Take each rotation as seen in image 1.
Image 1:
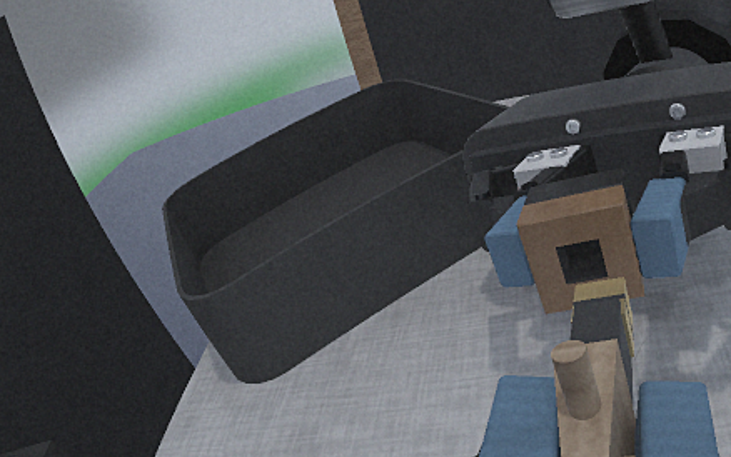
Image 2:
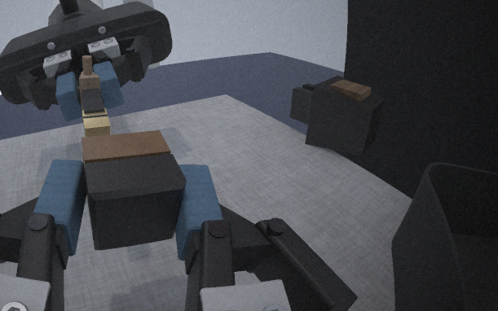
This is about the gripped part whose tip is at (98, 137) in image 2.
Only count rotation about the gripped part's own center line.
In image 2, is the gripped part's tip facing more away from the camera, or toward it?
toward

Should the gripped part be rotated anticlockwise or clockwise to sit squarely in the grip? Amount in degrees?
clockwise, 13°
